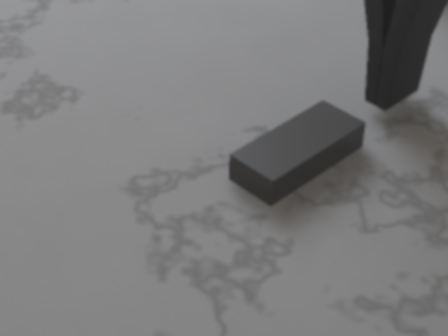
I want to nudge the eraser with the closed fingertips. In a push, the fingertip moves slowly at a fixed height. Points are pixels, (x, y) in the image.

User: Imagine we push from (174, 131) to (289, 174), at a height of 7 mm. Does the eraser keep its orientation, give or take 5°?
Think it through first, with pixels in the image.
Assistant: In the image, it goes mostly right.
The center of mass is at (298, 150).
The push's line passes below the center of mass.
Pushing right, below the center of mass, turns it counterclockwise.
Answer: No.
